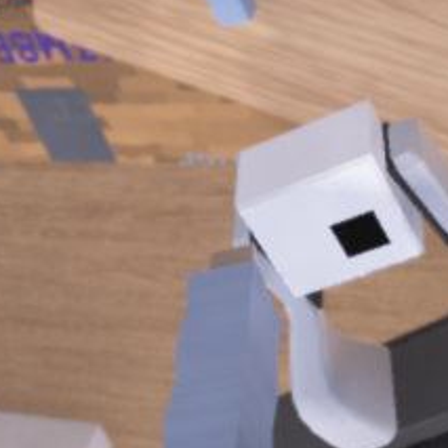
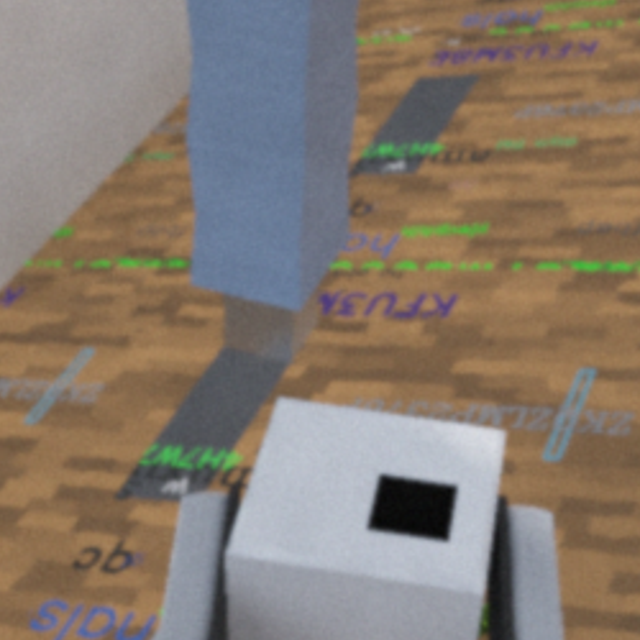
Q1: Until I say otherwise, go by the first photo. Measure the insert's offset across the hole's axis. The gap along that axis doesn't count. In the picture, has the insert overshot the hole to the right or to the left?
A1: It has overshot to the left.

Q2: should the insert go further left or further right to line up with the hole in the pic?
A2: further right

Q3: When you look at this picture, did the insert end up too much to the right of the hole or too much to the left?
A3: left

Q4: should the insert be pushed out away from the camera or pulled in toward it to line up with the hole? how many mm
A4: pushed out away from the camera, 2.0 mm

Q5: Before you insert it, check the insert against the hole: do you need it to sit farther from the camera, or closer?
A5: Farther

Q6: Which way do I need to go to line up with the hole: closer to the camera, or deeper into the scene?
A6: Deeper into the scene.

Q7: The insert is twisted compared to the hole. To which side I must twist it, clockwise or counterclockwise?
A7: Counterclockwise

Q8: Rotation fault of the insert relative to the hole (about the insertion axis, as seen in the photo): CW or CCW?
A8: CW

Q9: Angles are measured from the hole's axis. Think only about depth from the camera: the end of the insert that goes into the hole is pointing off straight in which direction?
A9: Away from the camera
